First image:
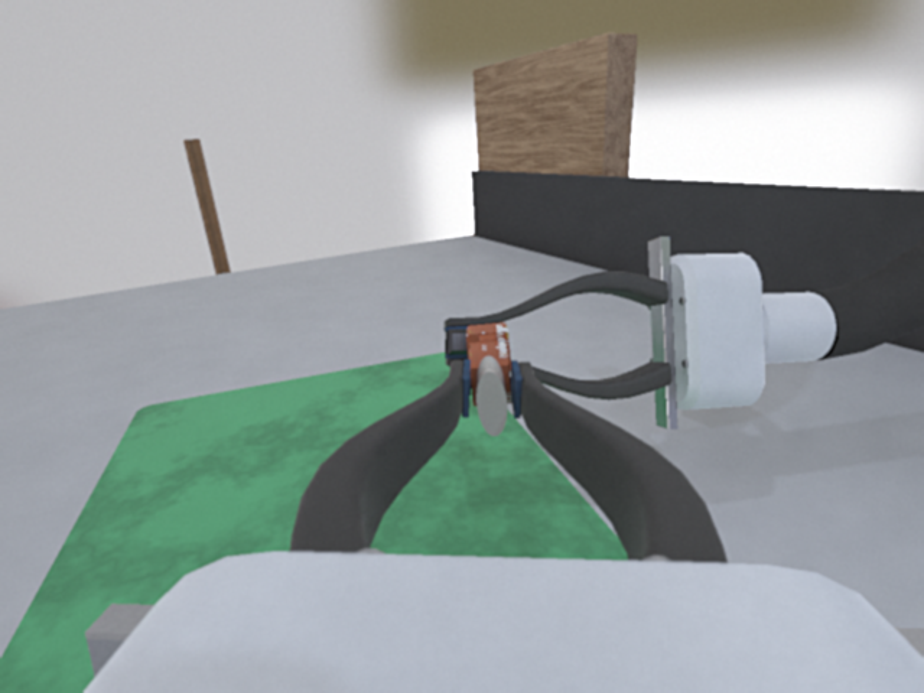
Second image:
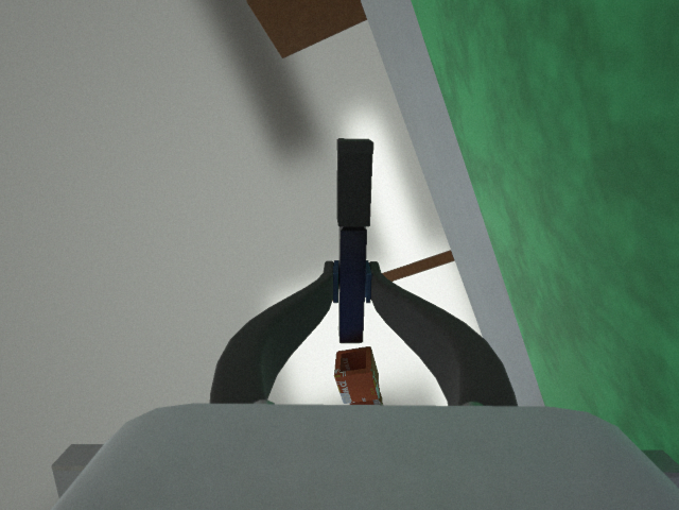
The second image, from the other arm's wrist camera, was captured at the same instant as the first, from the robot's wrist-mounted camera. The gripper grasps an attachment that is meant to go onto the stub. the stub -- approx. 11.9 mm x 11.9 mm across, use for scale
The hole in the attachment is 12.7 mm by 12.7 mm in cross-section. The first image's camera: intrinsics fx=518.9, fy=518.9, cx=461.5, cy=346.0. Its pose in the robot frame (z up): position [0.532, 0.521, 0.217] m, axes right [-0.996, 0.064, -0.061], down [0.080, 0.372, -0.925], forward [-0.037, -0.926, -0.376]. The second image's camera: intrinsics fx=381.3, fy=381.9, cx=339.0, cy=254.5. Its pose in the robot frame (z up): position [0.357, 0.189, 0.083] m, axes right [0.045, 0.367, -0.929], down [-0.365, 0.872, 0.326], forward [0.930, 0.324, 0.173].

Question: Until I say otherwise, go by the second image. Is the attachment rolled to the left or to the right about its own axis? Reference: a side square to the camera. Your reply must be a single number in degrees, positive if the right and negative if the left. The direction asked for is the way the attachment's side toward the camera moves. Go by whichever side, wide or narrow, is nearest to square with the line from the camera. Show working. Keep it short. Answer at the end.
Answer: Across its leading end, its midline runs from (334, 363) to (371, 357)
Square to the camera, that would run from (335, 366) to (371, 355)
So it's rolled about 13° to the left
So: -13
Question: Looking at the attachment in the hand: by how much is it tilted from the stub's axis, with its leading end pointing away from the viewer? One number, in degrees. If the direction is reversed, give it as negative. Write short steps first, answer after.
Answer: Leading end at (353, 360)
20 mm back along its center line: (362, 390)
If it were straight, that would be at (352, 393)
The difference has a component of 2.5 px away from the viewer
At about 1.38 px/mm, that's 2.5 / 1.38 = 1.8 mm
Its back end leans asin(1.8 / 20) = 5° that way, so its leading end points toward the viewer
So: -5
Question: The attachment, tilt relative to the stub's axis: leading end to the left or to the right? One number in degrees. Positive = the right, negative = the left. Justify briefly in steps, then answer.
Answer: Leading end at (353, 360)
20 mm back along its center line: (362, 390)
If it were straight, that would be at (352, 393)
The difference has a component of 9.9 px to the right
At about 1.98 px/mm, that's 9.9 / 1.98 = 5.0 mm
Its back end leans asin(5.0 / 20) = 14° that way, so its leading end points to the left
So: -14
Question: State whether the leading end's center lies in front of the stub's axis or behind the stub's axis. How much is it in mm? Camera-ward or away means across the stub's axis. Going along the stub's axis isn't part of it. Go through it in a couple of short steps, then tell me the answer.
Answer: Leading end at (353, 360), stub at (350, 339)
Gap along the axis ≈ 3.7 mm
Pushed straight on, it lands at (353, 354)
Its miss has a component of 15.1 px toward the viewer
Scale that way ≈ 1.18 px/mm
Offset = 15.1 / 1.18 = 12.8 mm
So: 12.8 mm in front
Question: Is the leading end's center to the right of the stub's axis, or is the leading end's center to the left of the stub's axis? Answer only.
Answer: right
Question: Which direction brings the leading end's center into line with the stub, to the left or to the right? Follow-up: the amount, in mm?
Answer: 1.7 mm left
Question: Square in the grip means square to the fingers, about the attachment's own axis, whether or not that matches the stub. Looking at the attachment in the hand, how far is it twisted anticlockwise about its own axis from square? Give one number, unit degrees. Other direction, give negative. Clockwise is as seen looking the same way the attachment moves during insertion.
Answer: +6
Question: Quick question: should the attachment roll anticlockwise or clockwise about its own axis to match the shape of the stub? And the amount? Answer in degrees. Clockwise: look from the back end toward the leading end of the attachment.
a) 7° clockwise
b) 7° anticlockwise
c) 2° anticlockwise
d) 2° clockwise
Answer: a
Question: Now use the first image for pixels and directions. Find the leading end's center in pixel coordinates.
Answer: (488, 343)
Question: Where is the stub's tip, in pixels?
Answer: (460, 341)
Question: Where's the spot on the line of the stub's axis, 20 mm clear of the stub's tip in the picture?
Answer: (462, 341)
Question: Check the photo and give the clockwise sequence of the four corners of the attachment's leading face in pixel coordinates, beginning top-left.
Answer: (467, 326), (506, 322), (509, 360), (471, 363)
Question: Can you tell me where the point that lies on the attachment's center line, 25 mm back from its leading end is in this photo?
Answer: (489, 357)
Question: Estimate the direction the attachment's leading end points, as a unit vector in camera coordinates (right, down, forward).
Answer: [0.04, -0.25, 0.97]
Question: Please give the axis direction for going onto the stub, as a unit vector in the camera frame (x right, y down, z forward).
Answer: [-0.04, 0.00, 1.00]
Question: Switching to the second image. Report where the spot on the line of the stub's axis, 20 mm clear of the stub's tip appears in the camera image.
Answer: (349, 371)
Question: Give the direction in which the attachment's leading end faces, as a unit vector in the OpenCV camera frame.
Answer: [-0.25, -0.87, -0.43]
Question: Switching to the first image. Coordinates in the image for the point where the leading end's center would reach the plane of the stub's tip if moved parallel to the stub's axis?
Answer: (487, 343)
